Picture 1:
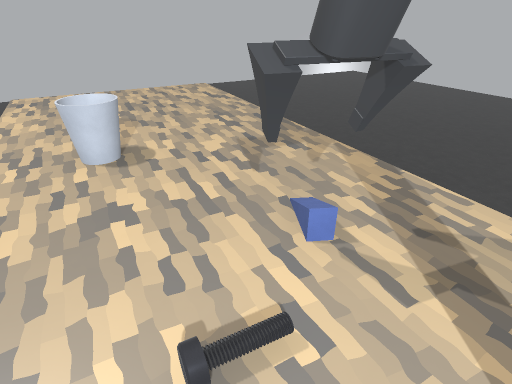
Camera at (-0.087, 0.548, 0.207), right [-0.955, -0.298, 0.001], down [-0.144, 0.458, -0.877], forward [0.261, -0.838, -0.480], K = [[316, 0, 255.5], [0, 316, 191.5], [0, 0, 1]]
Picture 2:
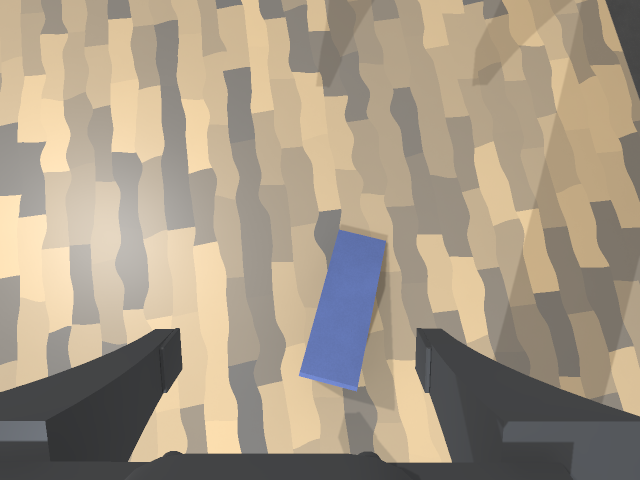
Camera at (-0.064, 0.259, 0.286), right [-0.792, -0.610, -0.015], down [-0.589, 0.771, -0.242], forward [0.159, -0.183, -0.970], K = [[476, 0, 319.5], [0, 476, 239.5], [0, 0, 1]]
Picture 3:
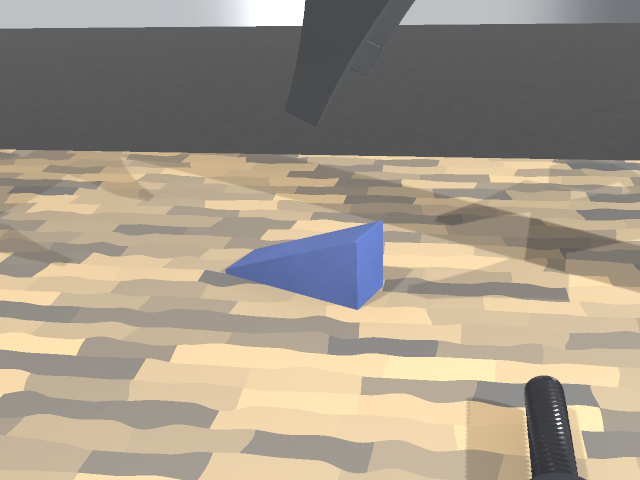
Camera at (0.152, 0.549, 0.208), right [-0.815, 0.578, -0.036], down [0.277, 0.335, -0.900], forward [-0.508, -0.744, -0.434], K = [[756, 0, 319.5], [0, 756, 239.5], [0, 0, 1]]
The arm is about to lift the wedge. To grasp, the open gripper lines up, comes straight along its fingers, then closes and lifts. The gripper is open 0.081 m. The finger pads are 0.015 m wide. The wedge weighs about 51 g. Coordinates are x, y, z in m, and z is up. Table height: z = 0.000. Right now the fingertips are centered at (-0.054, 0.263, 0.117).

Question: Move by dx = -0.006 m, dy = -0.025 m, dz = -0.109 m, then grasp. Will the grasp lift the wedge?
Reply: Yes.

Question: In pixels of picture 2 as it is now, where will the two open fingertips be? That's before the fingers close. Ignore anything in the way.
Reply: (274, 322) and (415, 322)
